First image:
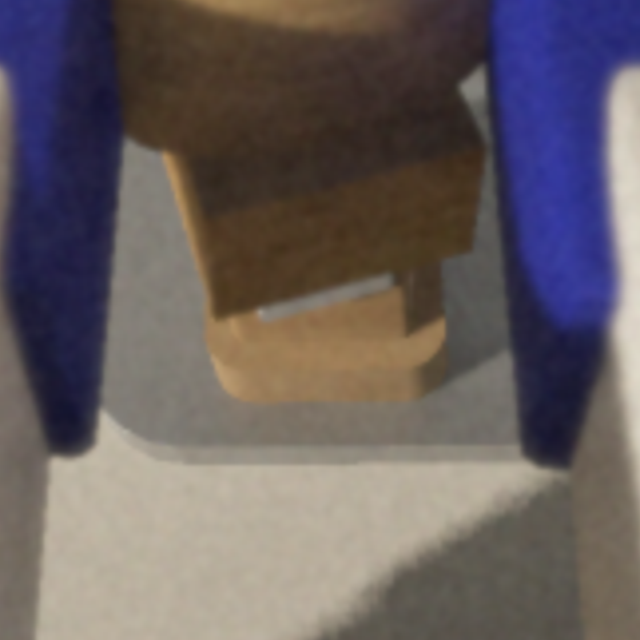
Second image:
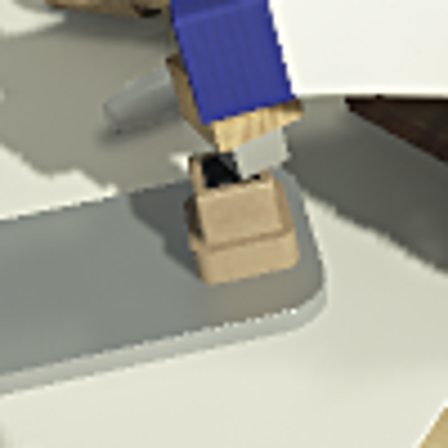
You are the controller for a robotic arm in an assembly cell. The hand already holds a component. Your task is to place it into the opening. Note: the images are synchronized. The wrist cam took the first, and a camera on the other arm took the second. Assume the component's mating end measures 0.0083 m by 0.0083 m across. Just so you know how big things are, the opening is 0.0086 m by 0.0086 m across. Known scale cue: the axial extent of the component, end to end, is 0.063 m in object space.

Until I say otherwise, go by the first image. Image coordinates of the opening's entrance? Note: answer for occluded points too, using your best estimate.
[311, 197]
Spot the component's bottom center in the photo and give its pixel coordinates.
[306, 251]
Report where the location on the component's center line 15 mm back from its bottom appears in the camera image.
[305, 115]
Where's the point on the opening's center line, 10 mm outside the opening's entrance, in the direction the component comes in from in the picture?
[297, 120]
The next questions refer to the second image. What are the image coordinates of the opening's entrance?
[229, 168]
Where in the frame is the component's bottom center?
[255, 160]
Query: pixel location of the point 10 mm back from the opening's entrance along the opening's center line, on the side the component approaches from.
[218, 115]
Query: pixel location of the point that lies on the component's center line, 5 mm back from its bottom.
[247, 132]
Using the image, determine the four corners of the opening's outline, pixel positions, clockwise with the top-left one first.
[199, 159], [252, 148], [259, 178], [205, 190]
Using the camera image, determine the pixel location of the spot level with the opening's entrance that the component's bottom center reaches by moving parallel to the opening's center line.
[255, 164]
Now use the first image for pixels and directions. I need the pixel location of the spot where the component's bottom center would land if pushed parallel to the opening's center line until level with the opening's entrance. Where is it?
[307, 256]
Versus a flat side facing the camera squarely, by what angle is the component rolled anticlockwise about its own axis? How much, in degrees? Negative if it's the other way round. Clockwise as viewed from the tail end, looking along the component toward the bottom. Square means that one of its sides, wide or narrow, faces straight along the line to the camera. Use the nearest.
18
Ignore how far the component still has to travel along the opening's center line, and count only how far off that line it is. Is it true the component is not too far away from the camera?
Yes
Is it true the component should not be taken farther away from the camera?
No
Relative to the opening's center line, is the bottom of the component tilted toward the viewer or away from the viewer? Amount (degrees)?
Toward, 4°
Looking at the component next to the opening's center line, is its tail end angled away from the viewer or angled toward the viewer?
Away
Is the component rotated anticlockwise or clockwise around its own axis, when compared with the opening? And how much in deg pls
Anticlockwise, 18°
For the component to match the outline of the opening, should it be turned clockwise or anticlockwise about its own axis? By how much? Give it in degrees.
Clockwise, 18°
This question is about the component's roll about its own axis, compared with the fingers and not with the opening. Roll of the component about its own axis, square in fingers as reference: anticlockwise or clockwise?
Anticlockwise
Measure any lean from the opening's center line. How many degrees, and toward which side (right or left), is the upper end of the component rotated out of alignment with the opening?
6° to the right
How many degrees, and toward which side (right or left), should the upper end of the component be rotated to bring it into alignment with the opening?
6° to the left
